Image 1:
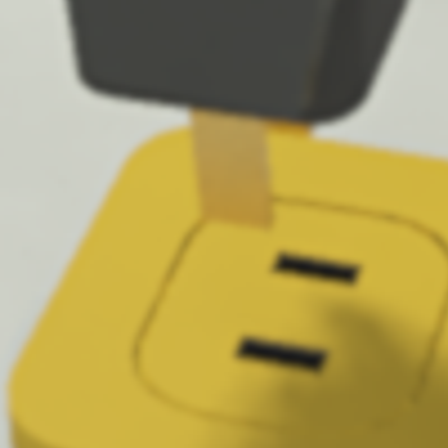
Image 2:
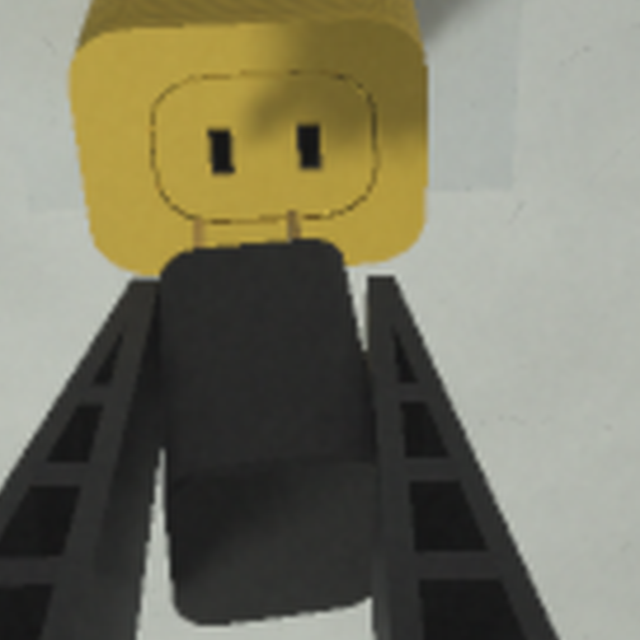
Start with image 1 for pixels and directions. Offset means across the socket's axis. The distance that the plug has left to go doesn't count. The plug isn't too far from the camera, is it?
Yes, it is.
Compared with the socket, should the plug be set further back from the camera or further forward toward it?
Further forward
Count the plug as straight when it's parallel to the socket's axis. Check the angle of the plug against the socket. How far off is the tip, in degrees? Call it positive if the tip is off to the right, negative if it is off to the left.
+4°
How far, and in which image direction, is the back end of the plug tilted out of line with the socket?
4° to the left
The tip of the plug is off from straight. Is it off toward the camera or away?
away
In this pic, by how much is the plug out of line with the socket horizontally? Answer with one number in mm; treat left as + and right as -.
+3.7 mm
